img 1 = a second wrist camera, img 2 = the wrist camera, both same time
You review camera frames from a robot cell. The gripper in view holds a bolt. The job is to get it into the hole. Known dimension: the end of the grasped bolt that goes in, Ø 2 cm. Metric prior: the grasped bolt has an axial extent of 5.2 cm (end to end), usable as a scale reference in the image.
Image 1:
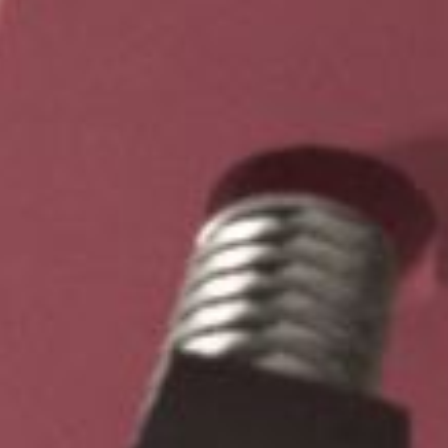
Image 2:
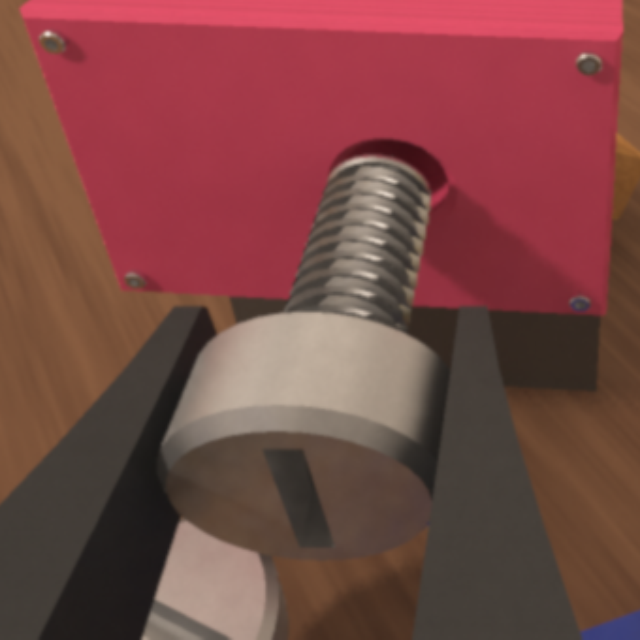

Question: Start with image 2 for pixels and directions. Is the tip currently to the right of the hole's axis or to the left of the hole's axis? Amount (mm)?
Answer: Left, 2.1 mm
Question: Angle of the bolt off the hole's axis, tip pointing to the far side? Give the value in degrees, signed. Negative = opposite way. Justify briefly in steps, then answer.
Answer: If it were straight, the bolt would be seen about 46° from end-on
It's seen about 49° from end-on
Its back end leans 49 - 46 = 3° to the far side, so its tip points to the near side
Final answer: -3
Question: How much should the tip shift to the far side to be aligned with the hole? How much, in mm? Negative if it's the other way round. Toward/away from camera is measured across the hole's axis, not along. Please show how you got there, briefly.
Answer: Image 2: tip at (379, 190), hole at (392, 188)
Image 1: tip at (299, 259), hole at (330, 235)
Let g be the gap along the axis, d the offset away from image 2's camera, and s the offset to the right in image 2
s ≈ -2.1 mm
In image 2 it looks 0.9 mm out along the axis: 0.72 g + 0.69 d + 0.01 s = 0.9
In image 1 it looks -2.1 mm across the axis (right is positive): 0.92 d + 0.4 s = -2.1
Solving: g = 2.6 mm, d = -1.4 mm
Final answer: 1.4
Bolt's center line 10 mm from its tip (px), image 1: (278, 344)
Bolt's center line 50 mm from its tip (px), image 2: (306, 481)
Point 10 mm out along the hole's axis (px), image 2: (379, 229)
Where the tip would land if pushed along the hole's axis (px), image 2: (383, 180)
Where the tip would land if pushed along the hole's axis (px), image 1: (306, 239)
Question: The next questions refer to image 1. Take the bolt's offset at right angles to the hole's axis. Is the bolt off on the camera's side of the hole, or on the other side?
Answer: the other side
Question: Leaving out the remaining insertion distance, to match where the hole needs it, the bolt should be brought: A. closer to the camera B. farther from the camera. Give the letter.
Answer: A
